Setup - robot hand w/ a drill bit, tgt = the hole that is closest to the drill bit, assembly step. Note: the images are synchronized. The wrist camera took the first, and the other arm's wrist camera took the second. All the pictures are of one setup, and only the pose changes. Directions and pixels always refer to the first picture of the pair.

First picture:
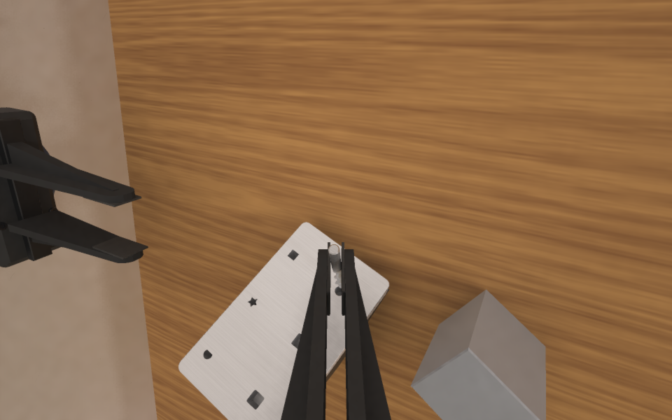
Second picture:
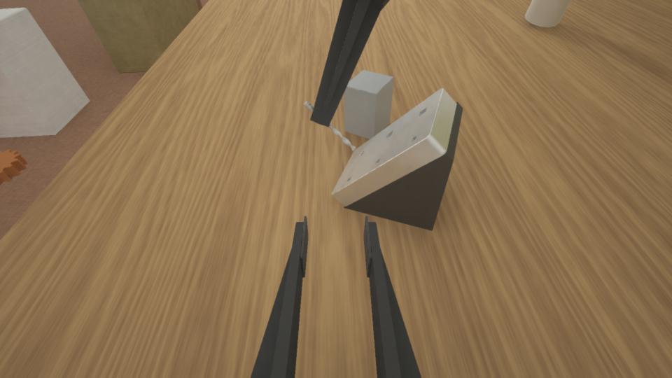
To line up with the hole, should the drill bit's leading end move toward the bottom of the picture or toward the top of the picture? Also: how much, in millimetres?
Down, 1.5 mm

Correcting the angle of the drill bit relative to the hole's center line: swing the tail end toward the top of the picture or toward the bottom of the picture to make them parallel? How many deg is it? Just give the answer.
0°

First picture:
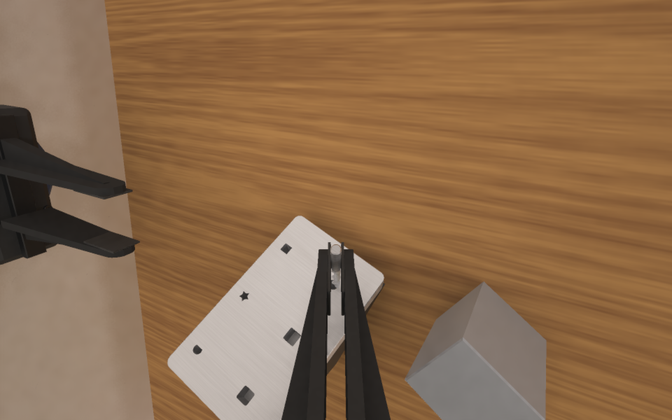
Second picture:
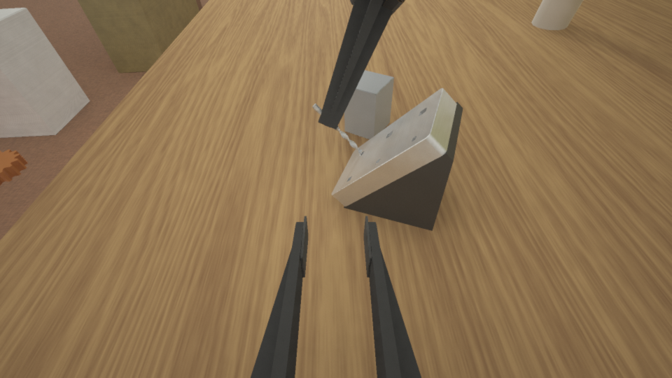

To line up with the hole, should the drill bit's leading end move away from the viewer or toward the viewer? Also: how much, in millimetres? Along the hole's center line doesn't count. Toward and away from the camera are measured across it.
Away, 0.4 mm

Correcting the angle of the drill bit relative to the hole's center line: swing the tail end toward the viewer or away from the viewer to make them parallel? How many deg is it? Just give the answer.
Away, 2°

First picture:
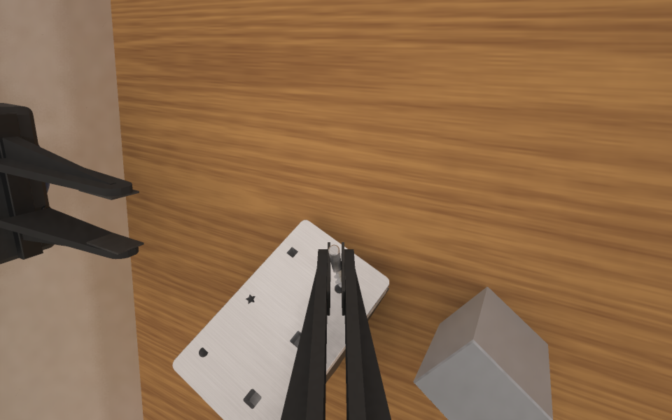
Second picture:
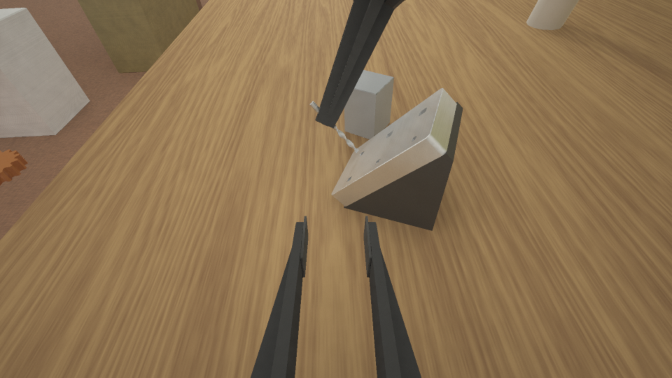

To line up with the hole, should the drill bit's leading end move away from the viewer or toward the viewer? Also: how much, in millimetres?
Toward, 1.3 mm

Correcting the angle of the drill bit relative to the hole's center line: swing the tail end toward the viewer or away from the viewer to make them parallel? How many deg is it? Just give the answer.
Away, 3°

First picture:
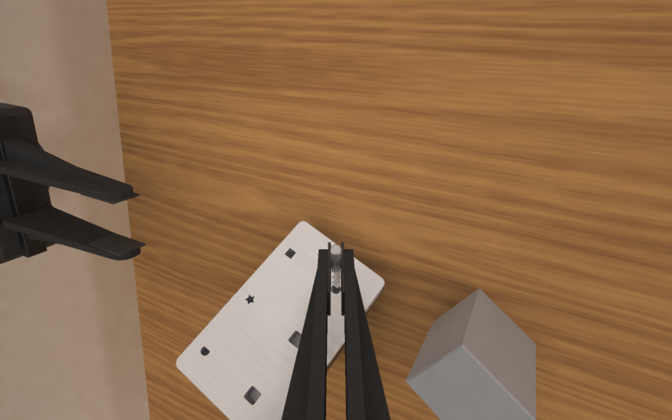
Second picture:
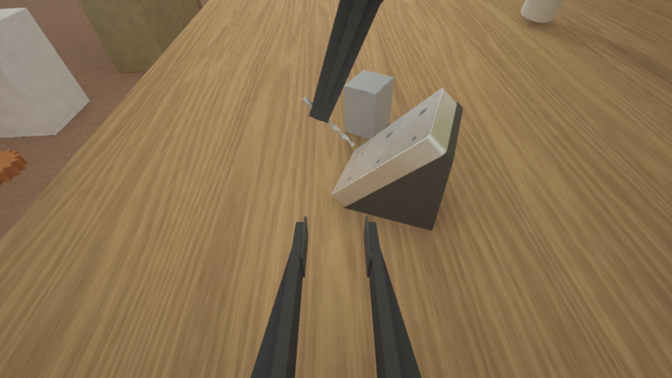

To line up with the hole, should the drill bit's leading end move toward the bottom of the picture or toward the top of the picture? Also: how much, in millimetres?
0.0 mm

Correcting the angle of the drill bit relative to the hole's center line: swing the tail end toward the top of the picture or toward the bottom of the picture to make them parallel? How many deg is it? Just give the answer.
0°

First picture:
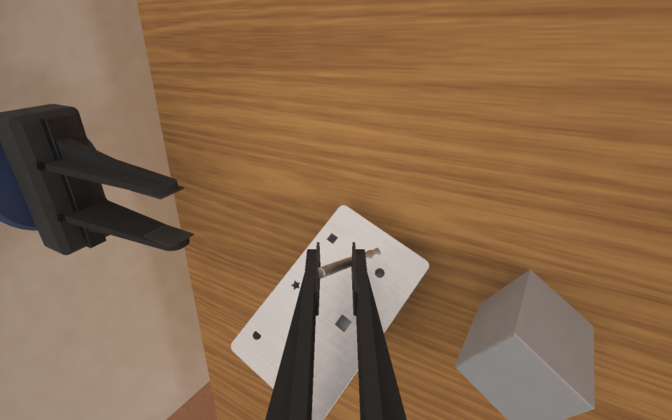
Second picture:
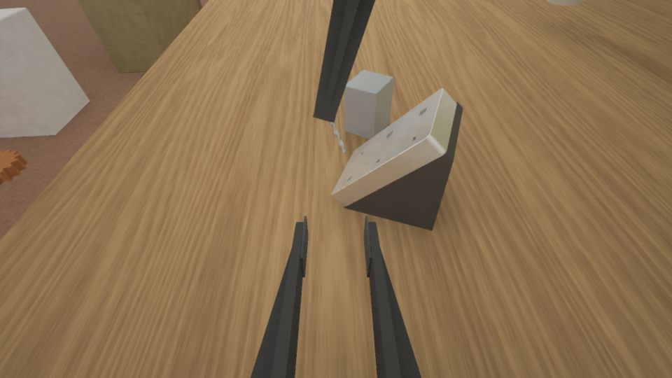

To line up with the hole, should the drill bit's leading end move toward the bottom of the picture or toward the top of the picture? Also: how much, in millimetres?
Down, 8.2 mm

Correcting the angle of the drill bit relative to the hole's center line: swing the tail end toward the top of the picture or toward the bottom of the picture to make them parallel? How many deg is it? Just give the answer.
Up, 20°
